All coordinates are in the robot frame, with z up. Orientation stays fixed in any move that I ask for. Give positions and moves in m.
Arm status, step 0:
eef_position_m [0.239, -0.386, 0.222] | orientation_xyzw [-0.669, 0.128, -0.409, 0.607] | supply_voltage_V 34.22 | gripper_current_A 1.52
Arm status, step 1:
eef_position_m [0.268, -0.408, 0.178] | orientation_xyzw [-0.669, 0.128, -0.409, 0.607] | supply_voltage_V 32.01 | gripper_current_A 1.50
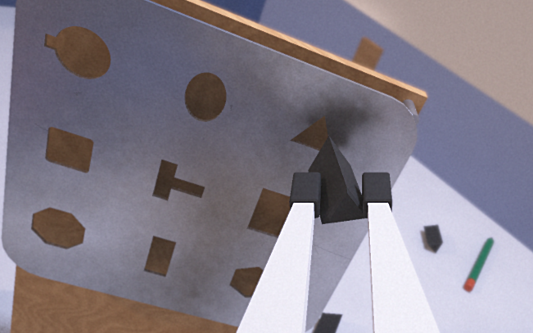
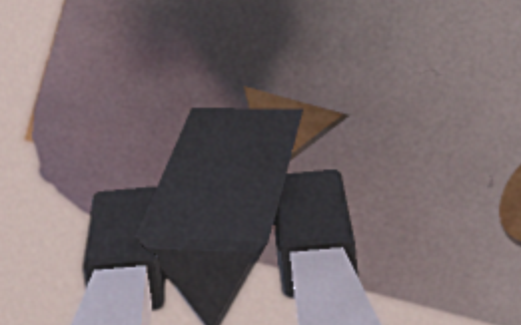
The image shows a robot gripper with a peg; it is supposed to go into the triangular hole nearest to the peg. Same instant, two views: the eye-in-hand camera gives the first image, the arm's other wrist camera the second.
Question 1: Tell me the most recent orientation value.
[-0.669, 0.128, -0.409, 0.607]
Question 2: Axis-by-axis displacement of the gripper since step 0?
[0.029, -0.022, -0.044]
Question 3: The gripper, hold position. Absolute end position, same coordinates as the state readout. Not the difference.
[0.268, -0.408, 0.178]
